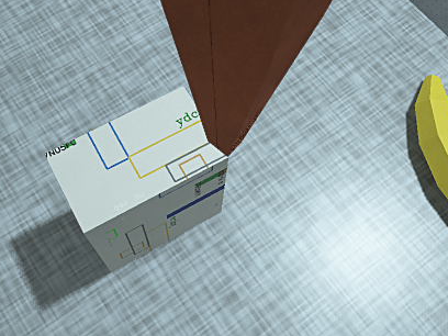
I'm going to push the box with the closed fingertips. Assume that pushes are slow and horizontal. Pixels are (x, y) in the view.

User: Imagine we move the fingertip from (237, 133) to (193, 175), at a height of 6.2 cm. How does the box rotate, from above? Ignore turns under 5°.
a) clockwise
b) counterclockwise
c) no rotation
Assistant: a
